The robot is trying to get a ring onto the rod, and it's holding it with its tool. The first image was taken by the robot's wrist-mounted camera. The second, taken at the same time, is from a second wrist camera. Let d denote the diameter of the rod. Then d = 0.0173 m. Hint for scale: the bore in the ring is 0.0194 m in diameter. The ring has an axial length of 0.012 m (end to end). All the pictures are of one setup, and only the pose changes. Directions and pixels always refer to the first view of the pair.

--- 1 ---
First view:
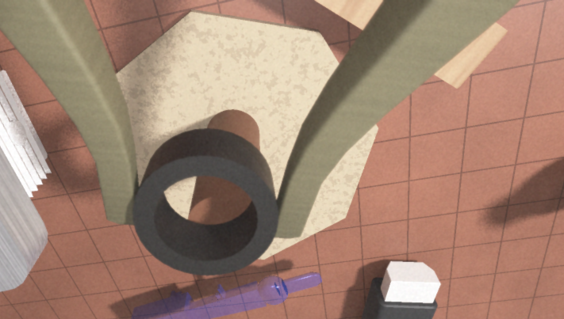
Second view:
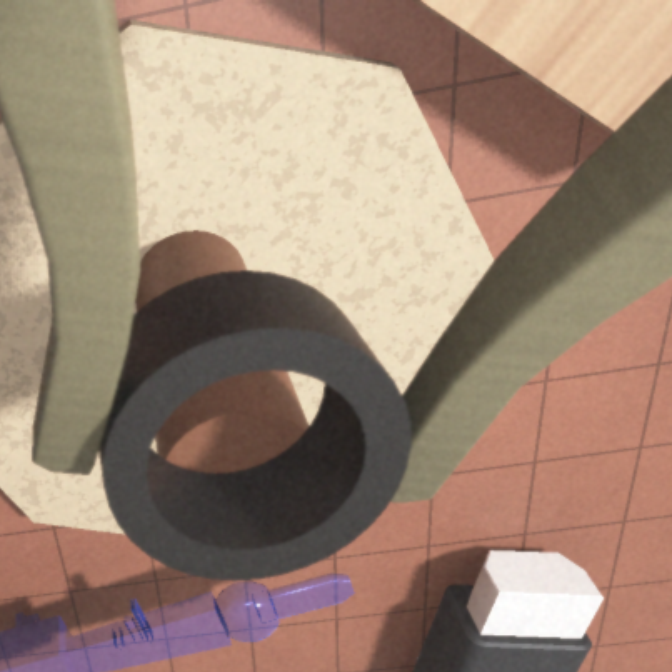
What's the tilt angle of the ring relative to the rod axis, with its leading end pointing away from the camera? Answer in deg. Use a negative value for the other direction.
3

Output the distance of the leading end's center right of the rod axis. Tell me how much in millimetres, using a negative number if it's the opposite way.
-4.4

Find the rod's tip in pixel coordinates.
[224, 226]

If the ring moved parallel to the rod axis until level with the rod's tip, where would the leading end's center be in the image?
[209, 184]

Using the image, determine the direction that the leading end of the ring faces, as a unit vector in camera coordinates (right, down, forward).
[-0.01, -0.52, 0.85]

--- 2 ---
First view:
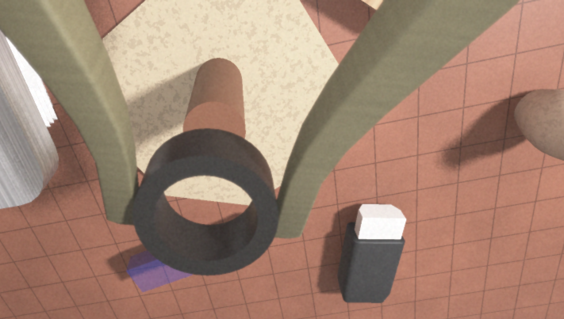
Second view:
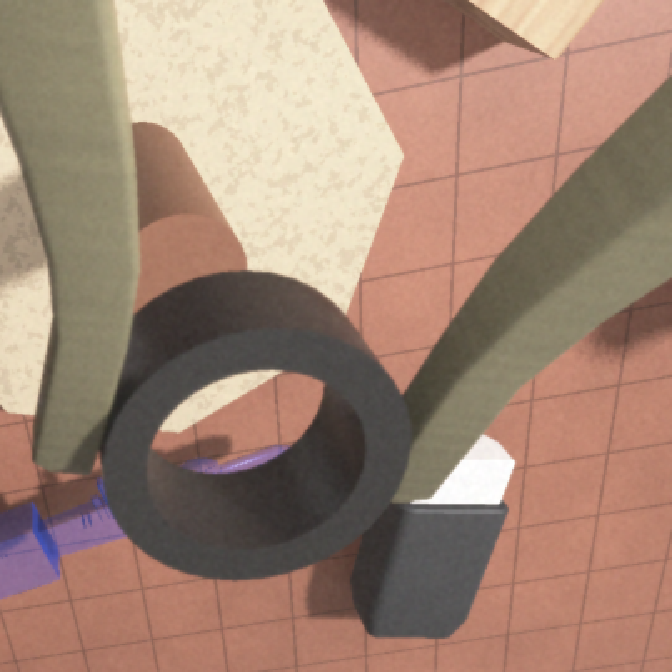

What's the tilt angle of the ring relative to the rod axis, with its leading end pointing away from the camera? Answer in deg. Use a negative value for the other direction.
0

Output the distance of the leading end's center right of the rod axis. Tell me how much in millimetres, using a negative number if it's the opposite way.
0.0

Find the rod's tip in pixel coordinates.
[214, 132]

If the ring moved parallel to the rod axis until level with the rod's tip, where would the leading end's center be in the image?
[214, 132]

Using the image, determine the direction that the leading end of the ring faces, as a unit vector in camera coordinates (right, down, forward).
[-0.01, -0.52, 0.85]

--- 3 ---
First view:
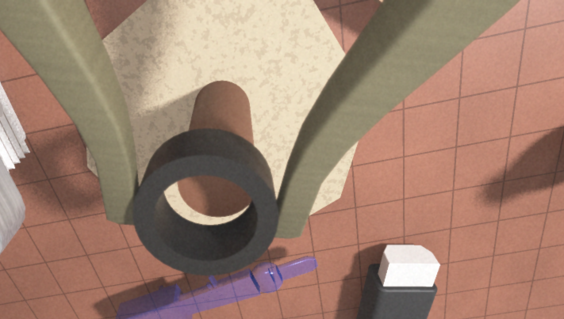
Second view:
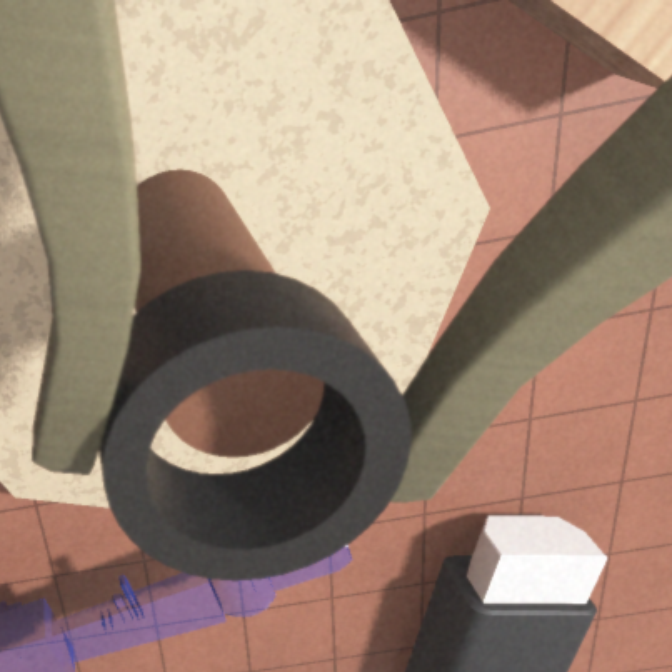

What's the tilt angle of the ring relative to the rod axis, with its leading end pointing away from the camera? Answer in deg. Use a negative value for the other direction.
0

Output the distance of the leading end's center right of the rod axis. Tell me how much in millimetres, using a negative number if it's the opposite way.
-1.8

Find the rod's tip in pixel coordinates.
[217, 184]

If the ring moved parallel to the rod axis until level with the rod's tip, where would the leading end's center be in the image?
[209, 185]

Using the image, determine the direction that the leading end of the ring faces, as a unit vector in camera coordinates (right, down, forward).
[-0.01, -0.52, 0.86]
